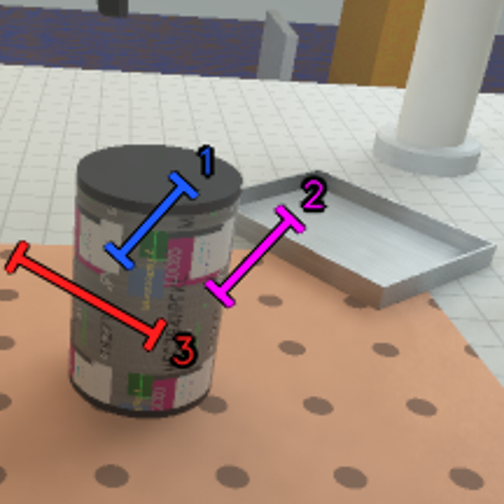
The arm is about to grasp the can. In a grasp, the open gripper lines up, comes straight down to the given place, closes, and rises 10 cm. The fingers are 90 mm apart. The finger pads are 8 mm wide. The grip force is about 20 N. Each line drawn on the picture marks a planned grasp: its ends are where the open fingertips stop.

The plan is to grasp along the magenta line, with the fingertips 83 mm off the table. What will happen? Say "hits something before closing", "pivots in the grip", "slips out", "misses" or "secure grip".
misses
